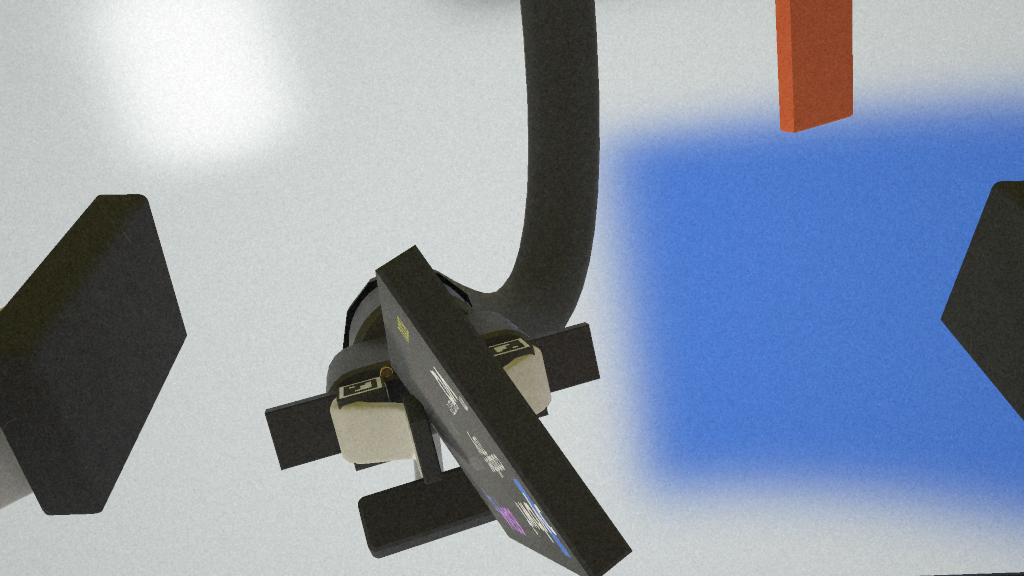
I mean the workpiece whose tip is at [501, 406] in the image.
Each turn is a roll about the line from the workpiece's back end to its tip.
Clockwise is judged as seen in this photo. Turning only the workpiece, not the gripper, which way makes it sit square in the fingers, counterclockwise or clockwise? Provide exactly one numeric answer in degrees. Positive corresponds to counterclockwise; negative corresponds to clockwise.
-19
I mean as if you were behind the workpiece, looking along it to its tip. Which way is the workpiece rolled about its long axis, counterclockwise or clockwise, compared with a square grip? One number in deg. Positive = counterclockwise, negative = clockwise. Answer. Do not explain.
-19
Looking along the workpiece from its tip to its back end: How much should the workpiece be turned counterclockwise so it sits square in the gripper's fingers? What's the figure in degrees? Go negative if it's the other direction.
-19
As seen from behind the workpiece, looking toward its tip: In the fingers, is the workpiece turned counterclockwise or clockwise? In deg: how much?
clockwise, 19°
